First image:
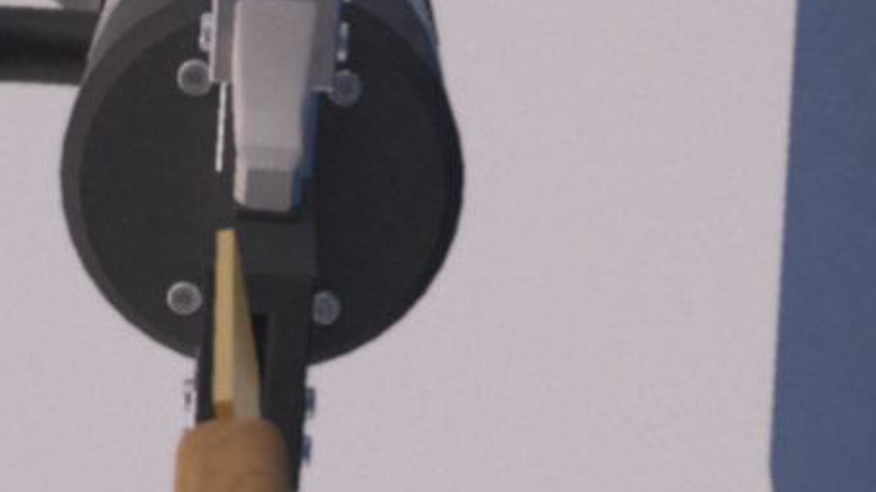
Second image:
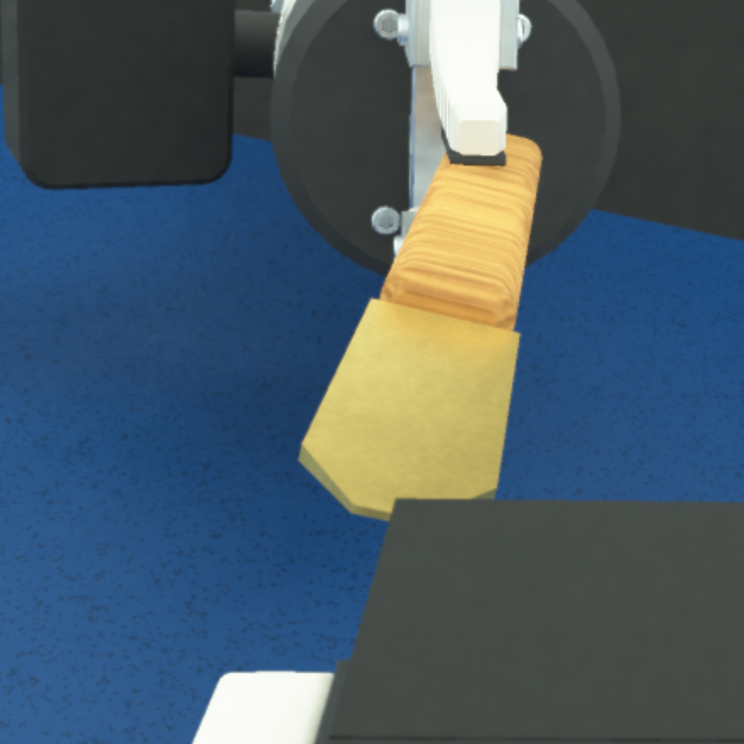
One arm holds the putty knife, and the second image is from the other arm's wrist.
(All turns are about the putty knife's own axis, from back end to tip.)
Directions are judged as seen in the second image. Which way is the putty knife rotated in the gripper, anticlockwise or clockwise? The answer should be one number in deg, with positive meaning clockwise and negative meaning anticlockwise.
11
